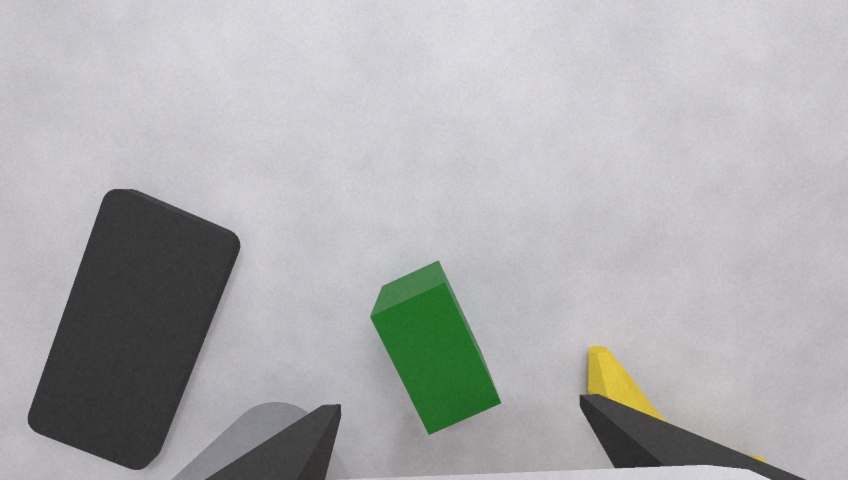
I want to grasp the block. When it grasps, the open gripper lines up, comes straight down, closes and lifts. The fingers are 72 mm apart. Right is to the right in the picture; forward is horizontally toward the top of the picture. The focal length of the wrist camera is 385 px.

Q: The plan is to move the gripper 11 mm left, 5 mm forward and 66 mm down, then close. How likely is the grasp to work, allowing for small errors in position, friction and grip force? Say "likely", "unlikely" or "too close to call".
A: likely
